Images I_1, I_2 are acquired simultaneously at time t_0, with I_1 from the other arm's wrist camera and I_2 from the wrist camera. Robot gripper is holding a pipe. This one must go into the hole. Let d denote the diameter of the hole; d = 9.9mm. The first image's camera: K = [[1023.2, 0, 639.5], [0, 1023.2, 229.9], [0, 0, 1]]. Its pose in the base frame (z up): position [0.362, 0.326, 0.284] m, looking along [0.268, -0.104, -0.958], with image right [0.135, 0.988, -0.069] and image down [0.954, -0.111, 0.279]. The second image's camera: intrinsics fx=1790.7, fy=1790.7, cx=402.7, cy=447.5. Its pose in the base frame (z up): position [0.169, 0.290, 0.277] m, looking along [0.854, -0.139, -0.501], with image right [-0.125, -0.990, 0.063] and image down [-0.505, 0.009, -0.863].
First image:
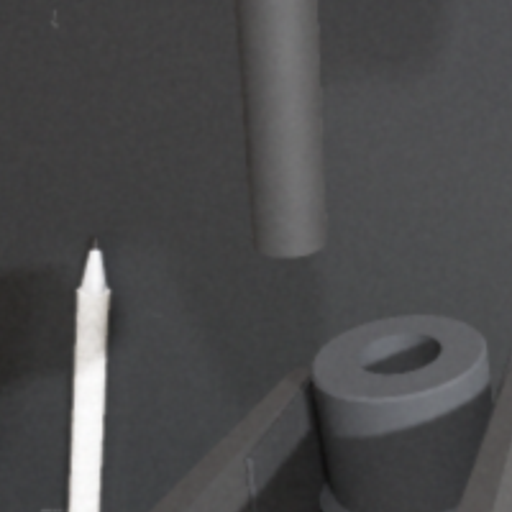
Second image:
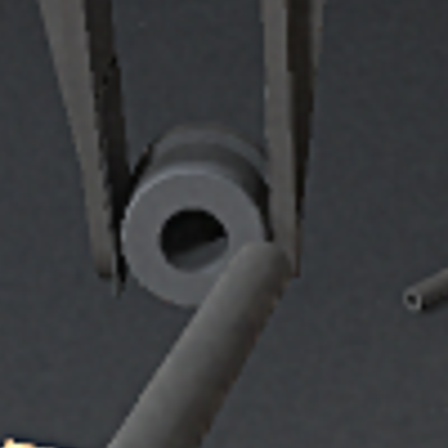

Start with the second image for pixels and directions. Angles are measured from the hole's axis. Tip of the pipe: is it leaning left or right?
Right.

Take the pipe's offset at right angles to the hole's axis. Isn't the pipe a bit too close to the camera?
Yes

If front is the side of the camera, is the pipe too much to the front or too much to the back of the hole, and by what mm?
Too much to the front, 3.2 mm.

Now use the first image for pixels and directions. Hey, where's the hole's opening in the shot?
[399, 353]

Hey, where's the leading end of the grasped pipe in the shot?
[289, 242]

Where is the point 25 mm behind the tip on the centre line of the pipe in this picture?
[277, 22]

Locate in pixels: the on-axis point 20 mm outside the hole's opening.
[377, 195]

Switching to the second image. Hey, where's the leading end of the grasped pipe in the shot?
[262, 269]

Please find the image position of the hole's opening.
[193, 241]

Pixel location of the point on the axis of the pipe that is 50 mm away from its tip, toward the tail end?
[183, 400]

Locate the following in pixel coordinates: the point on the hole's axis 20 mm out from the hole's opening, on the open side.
[180, 286]

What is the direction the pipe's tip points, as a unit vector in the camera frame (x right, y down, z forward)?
[0.10, -0.38, 0.92]

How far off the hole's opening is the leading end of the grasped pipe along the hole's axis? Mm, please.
15.0 mm

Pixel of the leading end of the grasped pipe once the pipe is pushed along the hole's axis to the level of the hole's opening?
[267, 236]

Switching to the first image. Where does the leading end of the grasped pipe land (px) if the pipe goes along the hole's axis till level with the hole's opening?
[310, 357]

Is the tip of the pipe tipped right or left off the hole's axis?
left
